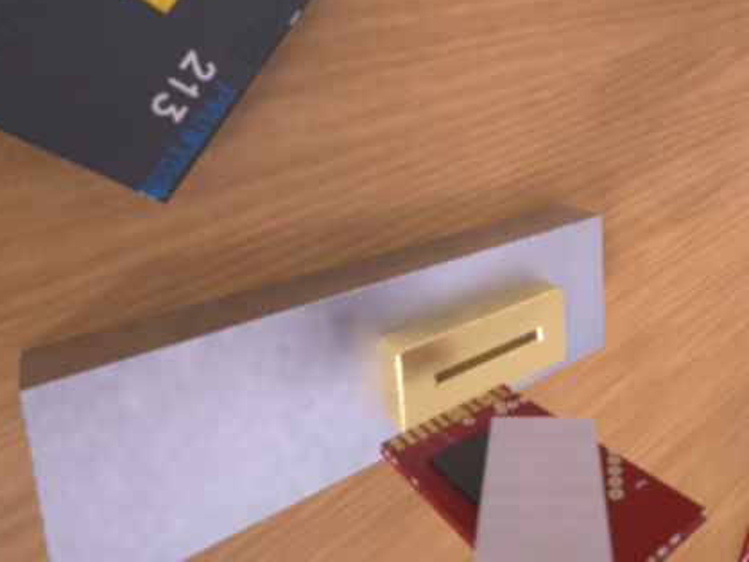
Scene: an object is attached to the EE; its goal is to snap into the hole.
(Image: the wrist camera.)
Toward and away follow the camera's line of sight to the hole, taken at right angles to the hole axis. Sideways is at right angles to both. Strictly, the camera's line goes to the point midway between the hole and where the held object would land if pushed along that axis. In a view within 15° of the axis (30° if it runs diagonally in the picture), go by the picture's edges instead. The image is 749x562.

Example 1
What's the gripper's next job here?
Move the object 12.6 mm up in the image and 8.8 mm away from the camera. Then push it straight in.

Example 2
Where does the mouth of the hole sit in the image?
(492, 355)

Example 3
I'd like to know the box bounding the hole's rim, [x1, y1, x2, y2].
[436, 329, 540, 385]

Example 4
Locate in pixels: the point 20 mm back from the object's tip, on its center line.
(517, 471)

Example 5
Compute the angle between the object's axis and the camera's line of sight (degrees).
41

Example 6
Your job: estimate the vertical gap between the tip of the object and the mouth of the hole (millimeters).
8.0

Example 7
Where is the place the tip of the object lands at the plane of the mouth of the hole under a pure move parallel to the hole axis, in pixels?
(422, 395)

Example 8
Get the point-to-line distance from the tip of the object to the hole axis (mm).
15.4

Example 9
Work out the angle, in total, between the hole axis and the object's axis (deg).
3
